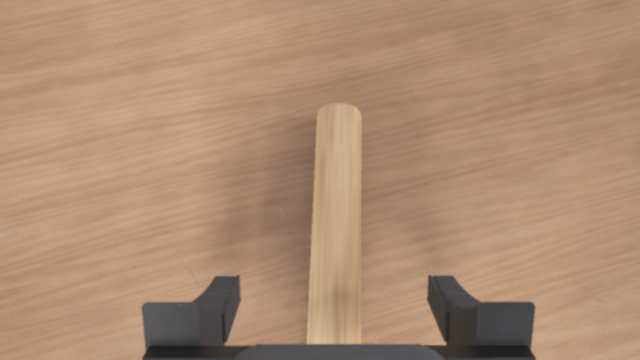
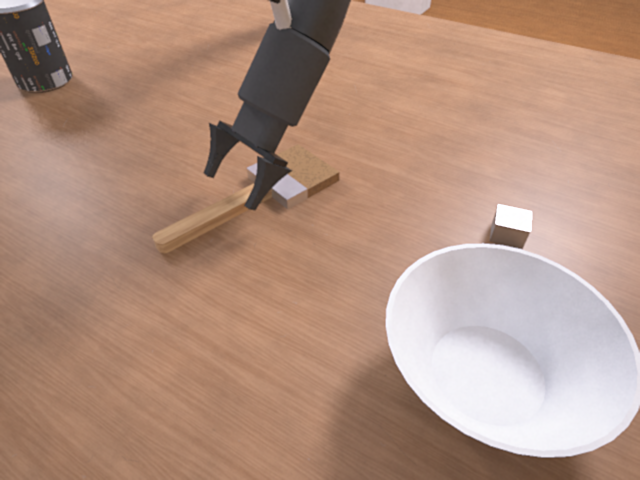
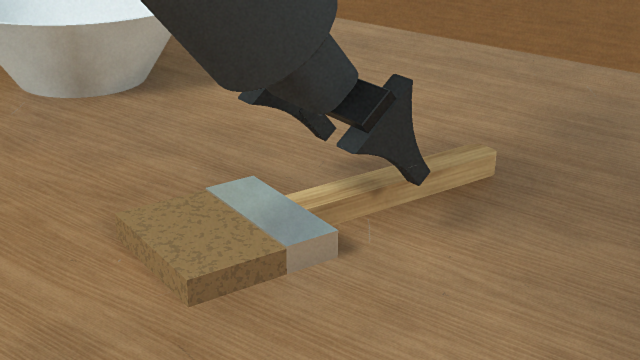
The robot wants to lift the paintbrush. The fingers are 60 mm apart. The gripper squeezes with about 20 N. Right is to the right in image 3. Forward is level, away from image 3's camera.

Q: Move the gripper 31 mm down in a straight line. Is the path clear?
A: No.
